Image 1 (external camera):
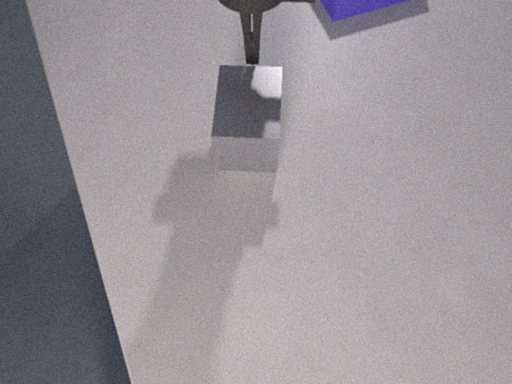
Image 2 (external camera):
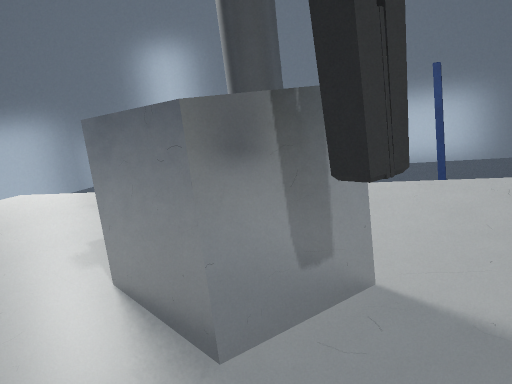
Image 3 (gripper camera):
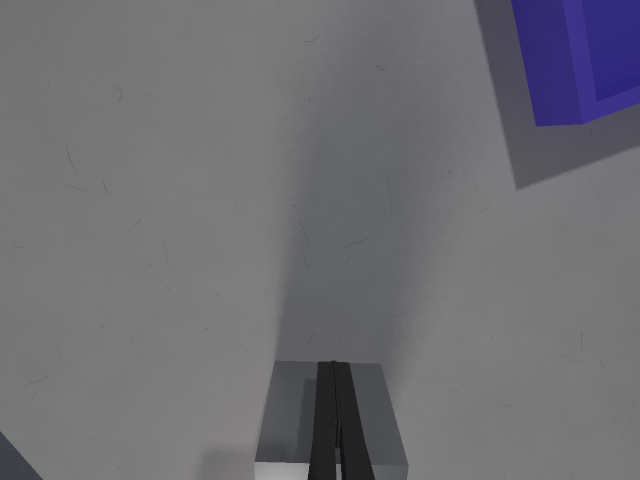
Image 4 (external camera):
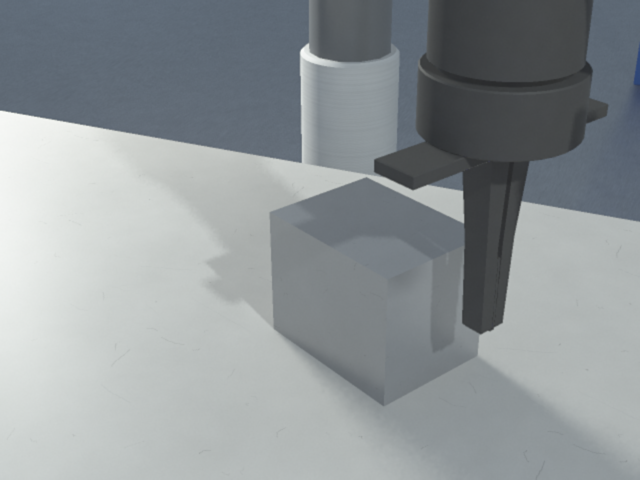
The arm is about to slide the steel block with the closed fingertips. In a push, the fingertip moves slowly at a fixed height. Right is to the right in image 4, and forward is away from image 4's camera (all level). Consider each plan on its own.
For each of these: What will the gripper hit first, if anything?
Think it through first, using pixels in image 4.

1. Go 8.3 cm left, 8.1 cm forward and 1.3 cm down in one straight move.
Path of the gripper's tip: [482, 325] to [298, 263]
Height above the table: 4.6 cm to 3.2 cm
After 2.2 cm, a finger hits the steel block at [425, 262].
Answer: The steel block

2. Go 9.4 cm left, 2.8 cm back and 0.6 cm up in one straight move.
Path of the gripper's tip: [482, 325] to [266, 351]
Height above the table: 4.6 cm to 5.2 cm
Nothing is in the way.
Answer: Nothing

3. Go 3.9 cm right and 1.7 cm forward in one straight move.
Path of the gripper's tip: [482, 325] to [561, 304]
Height above the table: 4.6 cm to 4.6 cm
Nothing is in the way.
Answer: Nothing

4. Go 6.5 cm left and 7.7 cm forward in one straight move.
Path of the gripper's tip: [482, 325] to [334, 243]
Height above the table: 4.6 cm to 4.6 cm
After 2.2 cm, a finger hits the steel block at [430, 260].
Answer: The steel block

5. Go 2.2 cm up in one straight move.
Path of the gripper's tip: [482, 325] to [485, 282]
Height above the table: 4.6 cm to 6.8 cm
Nothing is in the way.
Answer: Nothing
